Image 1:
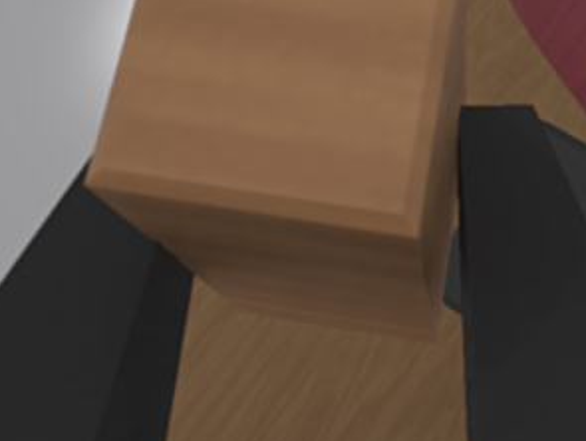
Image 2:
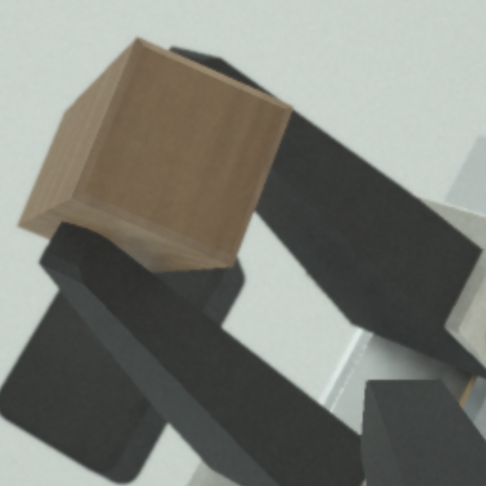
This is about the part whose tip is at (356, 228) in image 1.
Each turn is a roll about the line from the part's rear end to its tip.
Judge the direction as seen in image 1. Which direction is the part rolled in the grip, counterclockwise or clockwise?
clockwise
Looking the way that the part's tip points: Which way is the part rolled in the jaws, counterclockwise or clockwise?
clockwise
